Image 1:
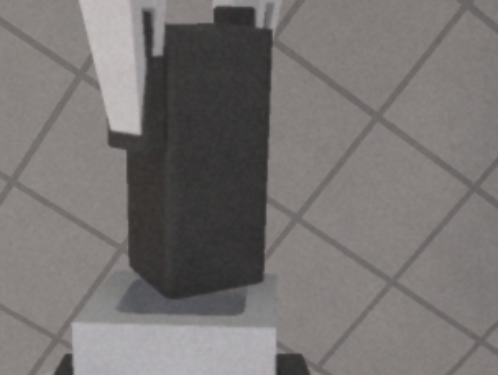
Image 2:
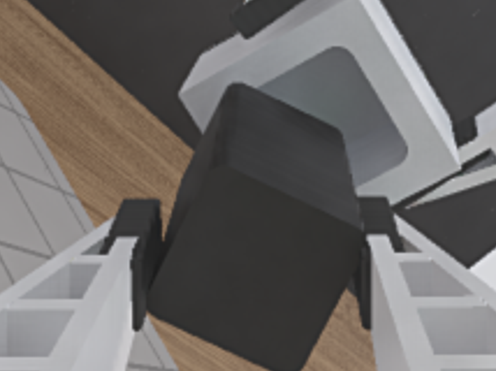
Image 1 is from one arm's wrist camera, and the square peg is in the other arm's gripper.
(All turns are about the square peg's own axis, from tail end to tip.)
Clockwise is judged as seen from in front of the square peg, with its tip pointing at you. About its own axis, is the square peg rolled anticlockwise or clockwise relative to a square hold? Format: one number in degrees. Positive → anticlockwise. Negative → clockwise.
27
